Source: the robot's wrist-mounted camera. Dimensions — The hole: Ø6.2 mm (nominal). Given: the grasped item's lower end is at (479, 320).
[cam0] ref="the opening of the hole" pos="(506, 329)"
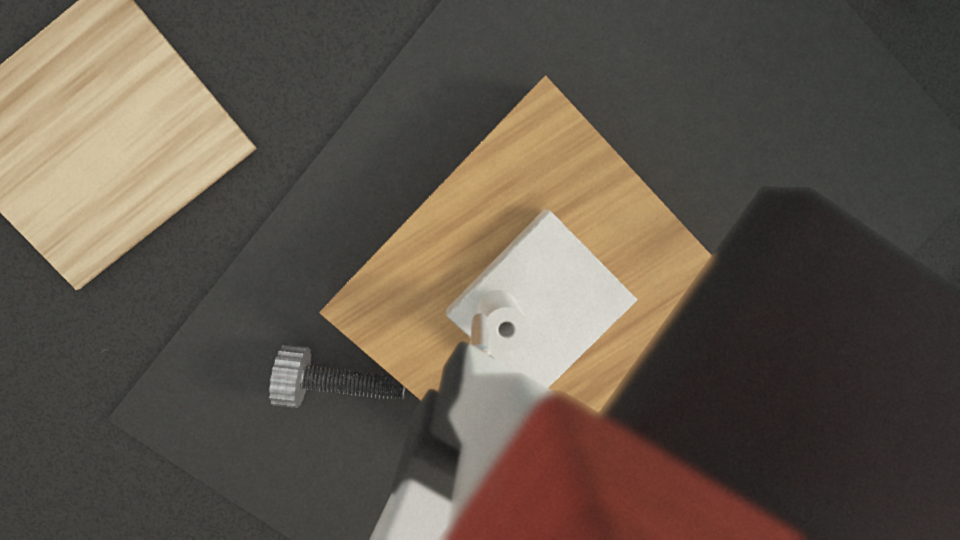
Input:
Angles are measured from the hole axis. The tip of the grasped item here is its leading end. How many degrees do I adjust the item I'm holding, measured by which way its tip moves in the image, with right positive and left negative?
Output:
-4°
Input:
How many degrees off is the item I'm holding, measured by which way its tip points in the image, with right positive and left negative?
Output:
4°
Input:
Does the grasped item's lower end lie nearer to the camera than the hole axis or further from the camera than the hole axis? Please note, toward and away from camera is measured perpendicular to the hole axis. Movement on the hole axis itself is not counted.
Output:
nearer
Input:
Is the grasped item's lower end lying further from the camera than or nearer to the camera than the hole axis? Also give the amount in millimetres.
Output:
nearer, 8.6 mm
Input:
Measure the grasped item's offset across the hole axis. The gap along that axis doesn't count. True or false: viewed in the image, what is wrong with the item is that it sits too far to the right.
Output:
False
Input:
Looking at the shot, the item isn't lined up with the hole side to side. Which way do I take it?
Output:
Right
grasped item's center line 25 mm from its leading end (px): (479, 343)
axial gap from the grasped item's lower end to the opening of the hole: 6.4 mm
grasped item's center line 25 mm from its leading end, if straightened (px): (486, 343)
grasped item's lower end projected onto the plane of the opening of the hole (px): (478, 316)
